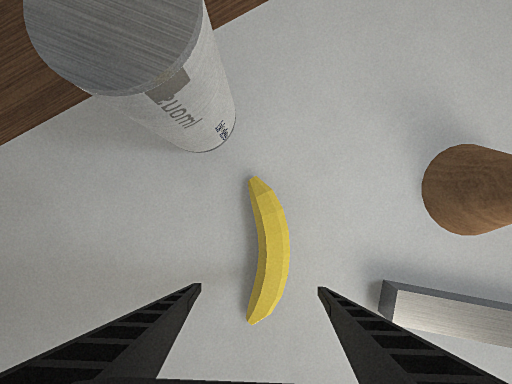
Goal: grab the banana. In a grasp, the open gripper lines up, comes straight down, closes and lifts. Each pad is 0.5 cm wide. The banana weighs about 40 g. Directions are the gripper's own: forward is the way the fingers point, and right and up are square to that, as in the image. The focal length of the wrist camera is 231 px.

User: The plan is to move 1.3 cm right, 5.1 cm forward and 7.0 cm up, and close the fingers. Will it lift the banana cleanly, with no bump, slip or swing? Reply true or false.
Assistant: false
